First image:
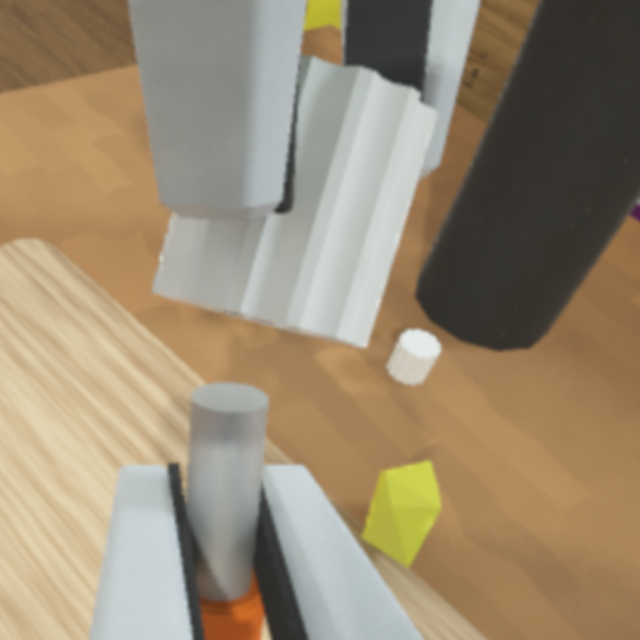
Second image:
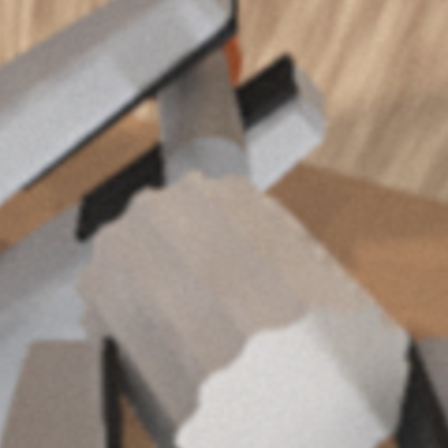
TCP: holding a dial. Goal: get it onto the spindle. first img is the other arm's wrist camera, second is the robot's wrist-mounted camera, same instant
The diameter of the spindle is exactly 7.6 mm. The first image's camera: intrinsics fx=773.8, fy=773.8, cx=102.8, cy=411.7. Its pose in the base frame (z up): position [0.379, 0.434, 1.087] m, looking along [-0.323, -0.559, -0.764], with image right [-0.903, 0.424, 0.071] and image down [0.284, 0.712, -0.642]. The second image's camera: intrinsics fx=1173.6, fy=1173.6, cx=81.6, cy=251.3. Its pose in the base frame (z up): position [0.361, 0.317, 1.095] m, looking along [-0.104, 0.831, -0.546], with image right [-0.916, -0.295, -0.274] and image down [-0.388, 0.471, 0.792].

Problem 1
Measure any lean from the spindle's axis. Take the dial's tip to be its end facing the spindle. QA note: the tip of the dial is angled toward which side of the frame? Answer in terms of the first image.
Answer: Left
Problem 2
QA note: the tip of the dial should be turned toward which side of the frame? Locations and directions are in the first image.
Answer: Right
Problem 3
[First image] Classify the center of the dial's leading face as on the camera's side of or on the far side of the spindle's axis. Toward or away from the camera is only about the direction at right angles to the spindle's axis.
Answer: Camera's side
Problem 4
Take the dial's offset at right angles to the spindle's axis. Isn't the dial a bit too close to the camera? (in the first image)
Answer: Yes
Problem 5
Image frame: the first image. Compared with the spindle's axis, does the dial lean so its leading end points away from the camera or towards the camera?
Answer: Towards
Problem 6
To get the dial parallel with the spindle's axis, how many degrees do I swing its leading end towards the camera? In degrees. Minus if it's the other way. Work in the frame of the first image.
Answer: -18
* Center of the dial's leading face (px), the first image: (255, 319)
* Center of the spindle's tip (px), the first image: (229, 396)
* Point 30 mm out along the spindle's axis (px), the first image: (253, 62)
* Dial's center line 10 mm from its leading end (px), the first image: (288, 206)
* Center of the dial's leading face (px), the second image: (182, 272)
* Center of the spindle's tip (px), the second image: (208, 175)
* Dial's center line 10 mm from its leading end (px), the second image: (238, 343)
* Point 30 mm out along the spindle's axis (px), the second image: (247, 402)
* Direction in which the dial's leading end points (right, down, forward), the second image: [-0.36, -0.53, 0.77]
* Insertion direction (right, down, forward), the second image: [0.00, -0.56, 0.83]
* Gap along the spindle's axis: 9.4 mm
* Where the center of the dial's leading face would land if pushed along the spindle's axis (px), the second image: (175, 212)
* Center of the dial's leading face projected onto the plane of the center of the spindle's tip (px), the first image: (247, 416)
